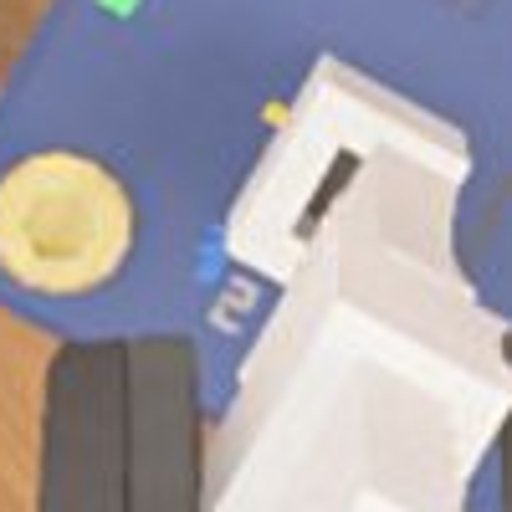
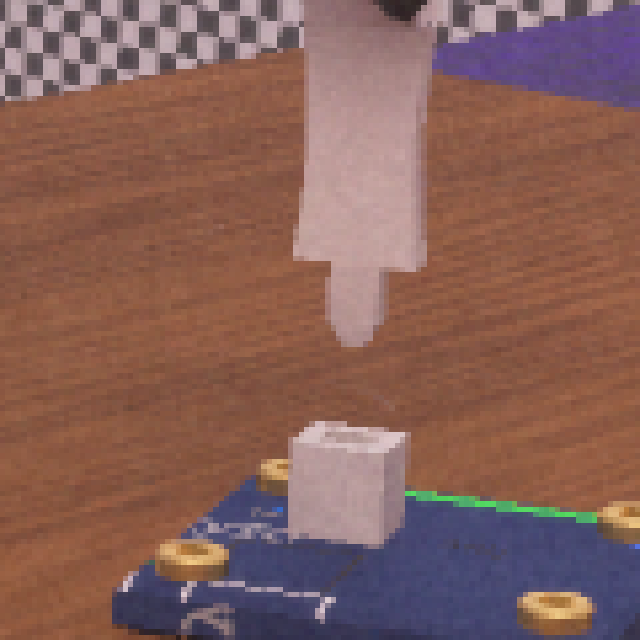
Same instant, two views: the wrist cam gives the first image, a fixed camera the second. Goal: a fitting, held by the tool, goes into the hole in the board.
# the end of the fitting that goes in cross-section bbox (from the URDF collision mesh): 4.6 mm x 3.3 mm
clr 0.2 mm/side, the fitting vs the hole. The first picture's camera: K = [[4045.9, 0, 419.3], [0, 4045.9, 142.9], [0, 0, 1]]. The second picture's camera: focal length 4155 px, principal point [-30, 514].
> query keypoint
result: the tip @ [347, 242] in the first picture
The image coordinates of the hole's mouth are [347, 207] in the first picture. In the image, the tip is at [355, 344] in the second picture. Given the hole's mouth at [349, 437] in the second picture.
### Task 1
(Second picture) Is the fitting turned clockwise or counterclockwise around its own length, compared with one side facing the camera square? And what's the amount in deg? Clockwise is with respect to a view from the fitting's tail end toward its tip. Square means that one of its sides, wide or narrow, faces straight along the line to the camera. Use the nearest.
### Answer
Unclear from this view: probably between 36° clockwise and 13° counterclockwise. A closer look or another angle would help.
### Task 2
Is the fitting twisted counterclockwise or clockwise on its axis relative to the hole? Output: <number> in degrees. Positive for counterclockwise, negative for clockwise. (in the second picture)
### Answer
0
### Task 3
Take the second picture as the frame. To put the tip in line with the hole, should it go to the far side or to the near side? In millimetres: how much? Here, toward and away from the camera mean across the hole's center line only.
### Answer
0.1 mm to the near side
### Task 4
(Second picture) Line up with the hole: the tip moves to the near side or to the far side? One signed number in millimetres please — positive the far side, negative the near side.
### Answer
-0.1
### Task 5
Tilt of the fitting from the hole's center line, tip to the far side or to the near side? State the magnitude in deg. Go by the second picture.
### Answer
0°
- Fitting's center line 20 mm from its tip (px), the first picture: [349, 342]
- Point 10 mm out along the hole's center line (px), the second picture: [355, 333]
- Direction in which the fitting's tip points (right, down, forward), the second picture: [-0.02, 0.96, 0.29]
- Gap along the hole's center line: 8.9 mm
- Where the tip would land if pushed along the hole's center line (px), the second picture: [350, 437]
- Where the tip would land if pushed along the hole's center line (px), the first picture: [346, 205]
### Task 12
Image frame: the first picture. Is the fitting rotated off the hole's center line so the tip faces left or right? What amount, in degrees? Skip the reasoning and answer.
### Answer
0°
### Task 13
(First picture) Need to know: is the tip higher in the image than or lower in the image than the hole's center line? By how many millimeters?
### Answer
0.1 mm higher
